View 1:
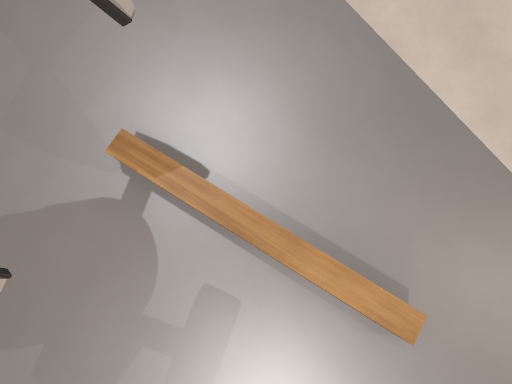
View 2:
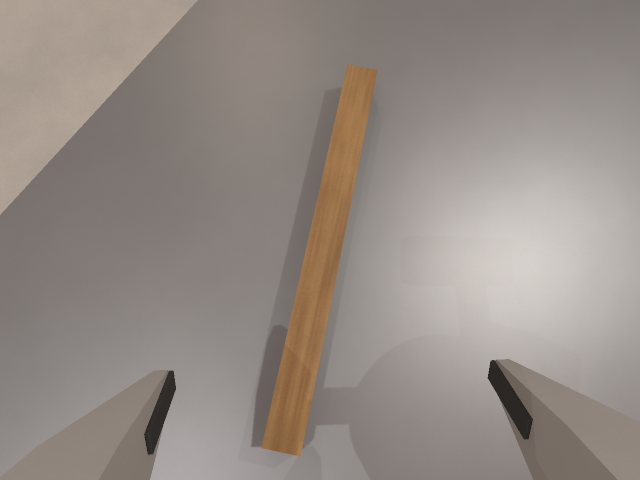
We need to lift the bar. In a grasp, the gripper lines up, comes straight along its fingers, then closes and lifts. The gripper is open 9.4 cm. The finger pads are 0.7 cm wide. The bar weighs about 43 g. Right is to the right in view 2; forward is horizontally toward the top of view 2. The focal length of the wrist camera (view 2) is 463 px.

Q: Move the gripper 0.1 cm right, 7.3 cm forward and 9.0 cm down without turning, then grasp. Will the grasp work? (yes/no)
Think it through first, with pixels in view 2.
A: Open fingertips: [235, 237] and [411, 234]
Their height above the table: 0.4 cm
Way in: clear.
The fingers overlap it by 2.4 cm from their tips.
Width at the pads: 2.2 cm
Once gripped, the pads press on it about 5° from head-on.
Weight: about 43 g
Center of mass: [326, 239]
The pads can hold that.
Answer: yes

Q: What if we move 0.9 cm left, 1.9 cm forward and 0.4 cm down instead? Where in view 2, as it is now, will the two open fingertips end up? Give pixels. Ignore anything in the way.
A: [156, 316] and [450, 308]

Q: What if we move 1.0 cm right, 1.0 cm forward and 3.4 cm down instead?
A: [229, 353] and [478, 346]
